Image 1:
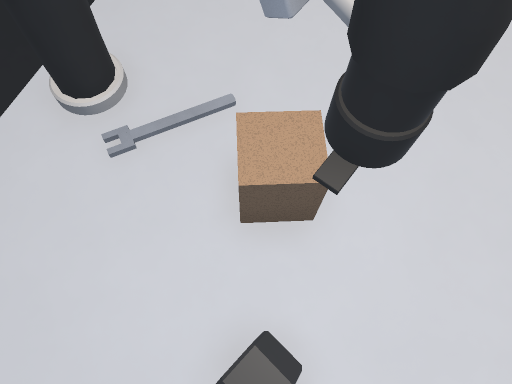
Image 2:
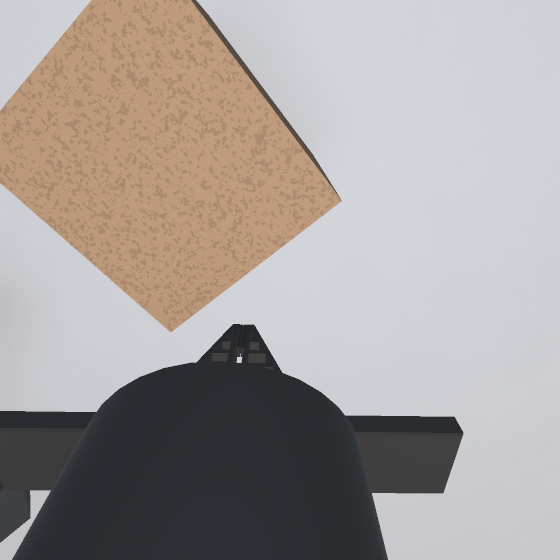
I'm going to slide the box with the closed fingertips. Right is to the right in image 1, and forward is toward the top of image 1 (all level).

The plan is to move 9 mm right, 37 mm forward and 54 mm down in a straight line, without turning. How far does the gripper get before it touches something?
About 56 mm
